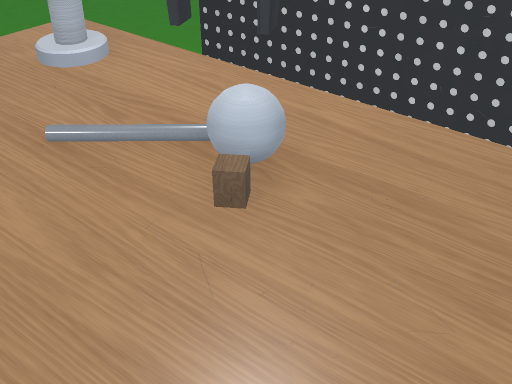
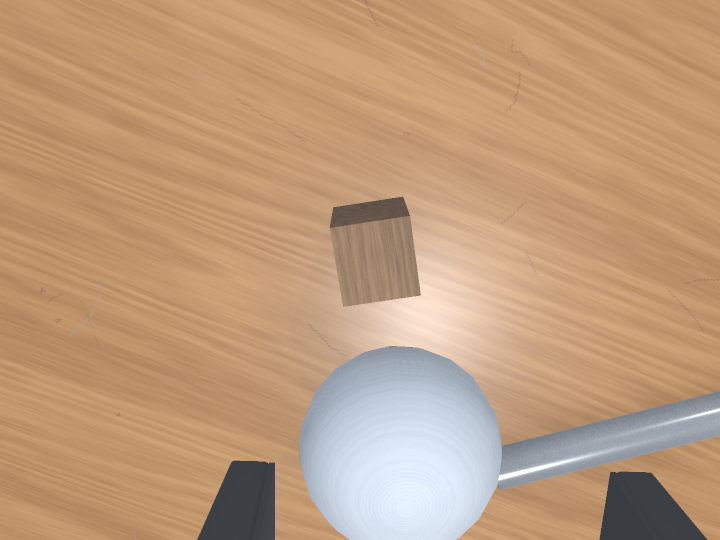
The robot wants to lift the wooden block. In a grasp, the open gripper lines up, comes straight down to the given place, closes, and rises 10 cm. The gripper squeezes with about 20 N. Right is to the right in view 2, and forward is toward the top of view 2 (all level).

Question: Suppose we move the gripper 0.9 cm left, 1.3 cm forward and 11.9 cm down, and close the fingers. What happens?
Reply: It's held firmly, and lifts cleanly.

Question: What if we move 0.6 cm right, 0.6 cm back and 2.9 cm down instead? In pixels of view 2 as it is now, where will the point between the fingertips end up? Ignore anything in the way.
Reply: [447, 460]

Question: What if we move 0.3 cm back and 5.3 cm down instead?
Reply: [414, 395]

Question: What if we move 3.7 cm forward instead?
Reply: [446, 328]
